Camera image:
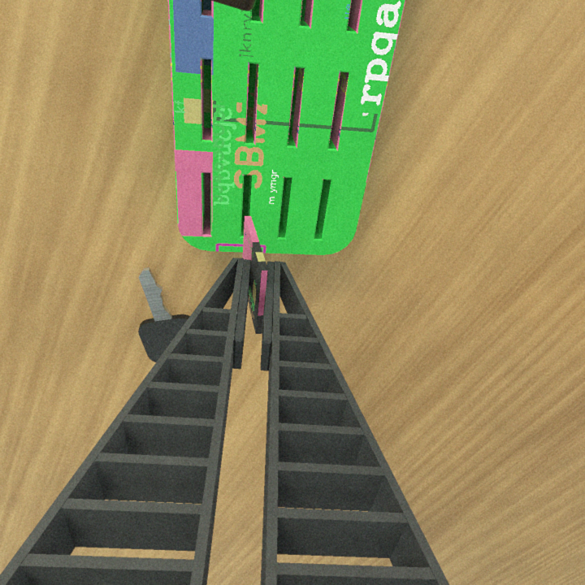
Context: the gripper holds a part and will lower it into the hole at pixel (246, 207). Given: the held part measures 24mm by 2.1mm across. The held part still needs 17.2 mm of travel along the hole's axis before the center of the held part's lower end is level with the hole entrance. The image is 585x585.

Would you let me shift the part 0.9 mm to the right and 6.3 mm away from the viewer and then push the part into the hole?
Not yet. That move goes the wrong way. Tilt the part's tail end 7° to the left, pivoting on its leading end. Shift the part 0.9 mm to the right and 6.3 mm toward the viewer. Then slide it straight in.
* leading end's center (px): (245, 246)
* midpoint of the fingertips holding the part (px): (258, 273)
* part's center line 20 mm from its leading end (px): (255, 280)
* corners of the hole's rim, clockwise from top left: (244, 175), (252, 175), (248, 236), (241, 236)
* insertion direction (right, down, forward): [-0.11, -0.60, 0.79]
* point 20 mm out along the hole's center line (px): (248, 235)
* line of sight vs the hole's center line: 27°
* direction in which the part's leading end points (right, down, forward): [-0.22, -0.60, 0.77]
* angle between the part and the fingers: 12°
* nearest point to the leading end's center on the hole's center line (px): (247, 230)
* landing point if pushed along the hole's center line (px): (244, 222)
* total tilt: 7°
